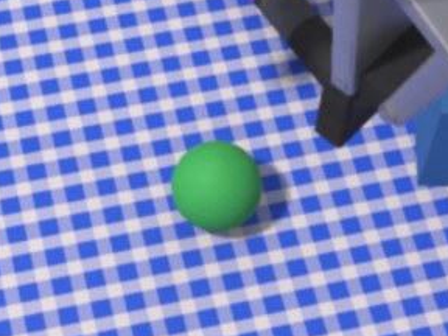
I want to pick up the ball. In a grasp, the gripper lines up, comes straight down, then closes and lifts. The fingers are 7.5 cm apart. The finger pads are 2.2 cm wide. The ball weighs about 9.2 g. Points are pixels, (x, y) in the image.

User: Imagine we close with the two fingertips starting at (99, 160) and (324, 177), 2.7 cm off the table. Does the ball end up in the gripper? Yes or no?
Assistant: No
